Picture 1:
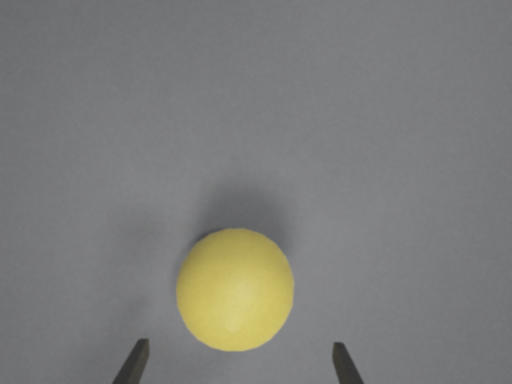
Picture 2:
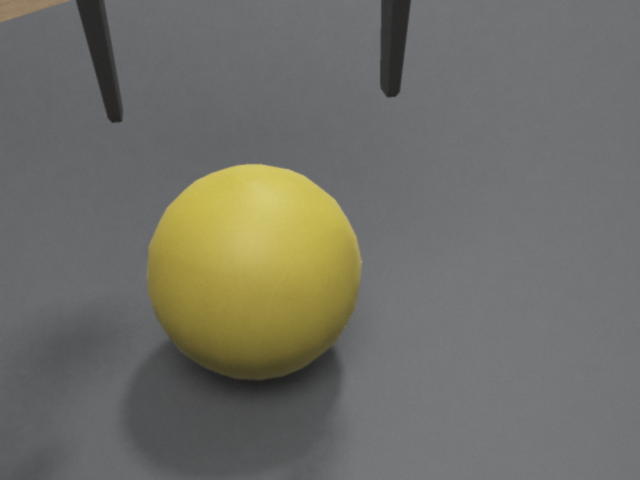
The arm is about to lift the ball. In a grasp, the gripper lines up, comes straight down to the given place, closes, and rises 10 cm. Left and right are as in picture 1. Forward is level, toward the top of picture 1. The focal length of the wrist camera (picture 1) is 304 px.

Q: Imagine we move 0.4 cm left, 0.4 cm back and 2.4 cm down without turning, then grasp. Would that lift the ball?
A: No

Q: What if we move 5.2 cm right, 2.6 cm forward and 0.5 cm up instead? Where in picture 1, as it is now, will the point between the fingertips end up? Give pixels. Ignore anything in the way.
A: [382, 296]

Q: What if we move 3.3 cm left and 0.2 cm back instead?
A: [160, 352]
